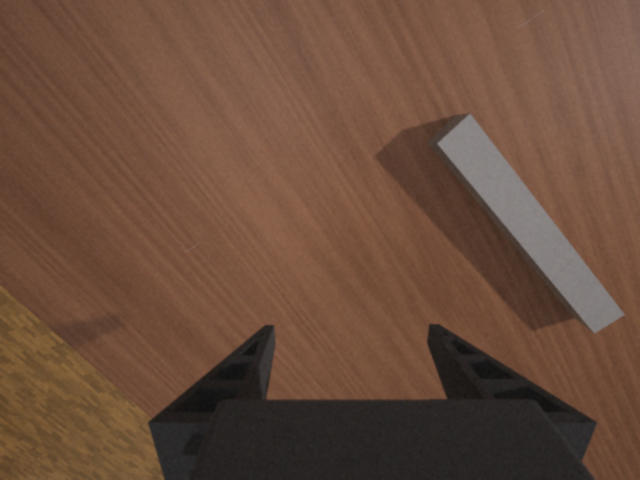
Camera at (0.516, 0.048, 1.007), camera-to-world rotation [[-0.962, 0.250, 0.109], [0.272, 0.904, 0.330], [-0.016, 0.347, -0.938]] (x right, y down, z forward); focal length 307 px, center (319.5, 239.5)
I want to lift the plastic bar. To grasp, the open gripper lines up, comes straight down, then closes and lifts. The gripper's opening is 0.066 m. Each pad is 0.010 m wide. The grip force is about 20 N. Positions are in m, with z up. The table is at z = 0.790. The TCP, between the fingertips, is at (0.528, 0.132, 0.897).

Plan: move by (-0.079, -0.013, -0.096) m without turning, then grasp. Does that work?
No

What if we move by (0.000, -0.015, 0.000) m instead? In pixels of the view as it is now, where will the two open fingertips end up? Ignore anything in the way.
(263, 305) and (422, 303)

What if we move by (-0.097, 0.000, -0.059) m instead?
(448, 233) and (563, 231)
